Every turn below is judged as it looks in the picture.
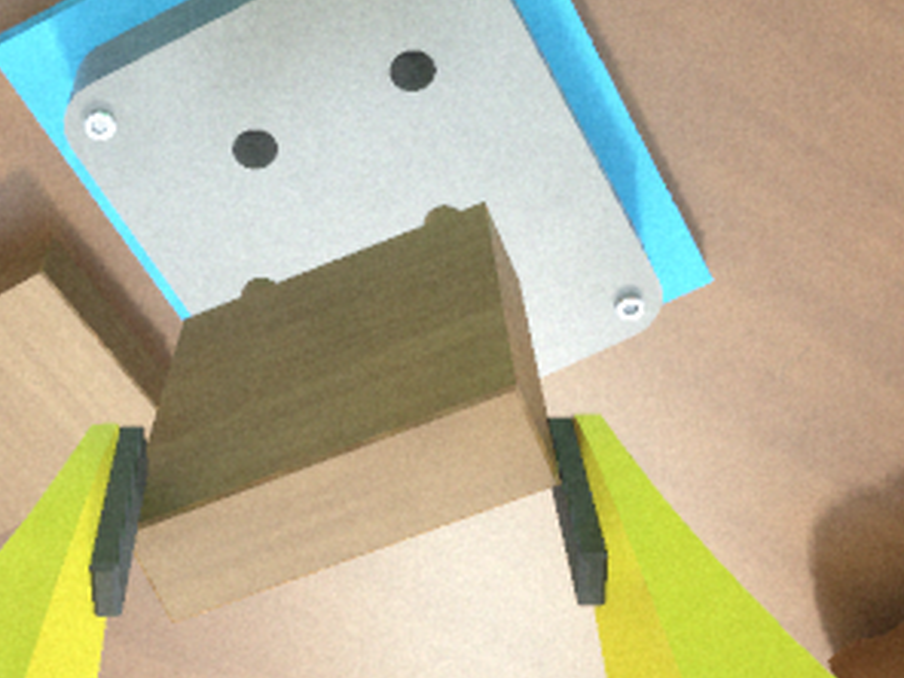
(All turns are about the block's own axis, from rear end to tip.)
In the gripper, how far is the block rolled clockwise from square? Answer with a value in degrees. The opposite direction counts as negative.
-23
